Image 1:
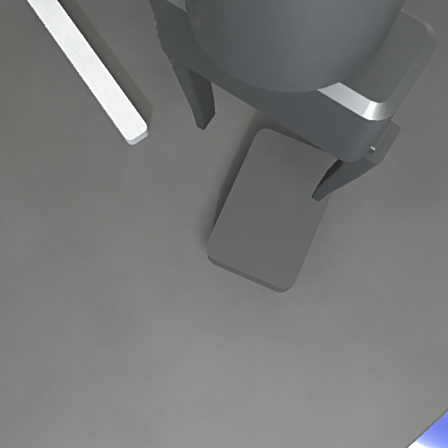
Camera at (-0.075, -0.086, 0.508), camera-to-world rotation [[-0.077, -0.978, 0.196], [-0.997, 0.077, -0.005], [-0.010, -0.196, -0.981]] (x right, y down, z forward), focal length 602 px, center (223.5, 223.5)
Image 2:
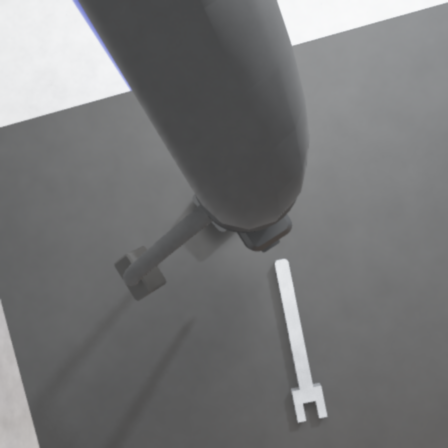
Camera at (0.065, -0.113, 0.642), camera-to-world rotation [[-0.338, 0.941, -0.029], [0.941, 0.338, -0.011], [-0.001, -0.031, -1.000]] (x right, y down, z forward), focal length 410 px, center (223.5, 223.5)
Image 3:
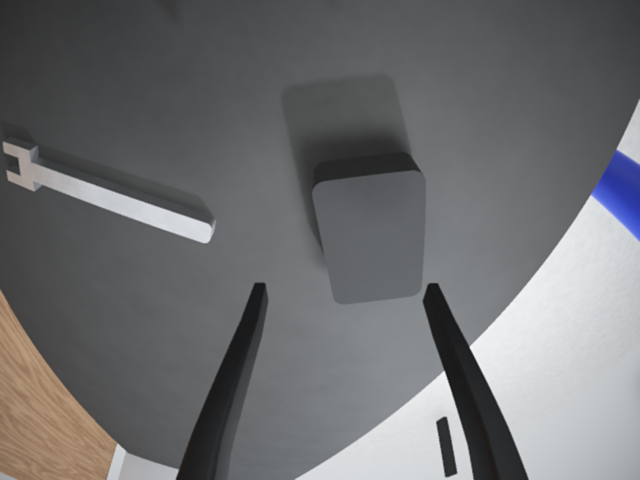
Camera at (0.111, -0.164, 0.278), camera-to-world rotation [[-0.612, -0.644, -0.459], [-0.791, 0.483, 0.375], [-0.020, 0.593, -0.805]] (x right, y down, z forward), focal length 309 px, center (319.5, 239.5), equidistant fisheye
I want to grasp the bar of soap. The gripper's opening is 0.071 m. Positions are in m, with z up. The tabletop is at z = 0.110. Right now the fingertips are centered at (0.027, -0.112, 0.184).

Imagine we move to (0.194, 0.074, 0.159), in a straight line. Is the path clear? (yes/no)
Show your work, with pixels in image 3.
Path of the gripper's tip: (347, 294) to (6, 228)
Height above the table: 0.074 m to 0.049 m
Nothing is in the way.
Answer: yes
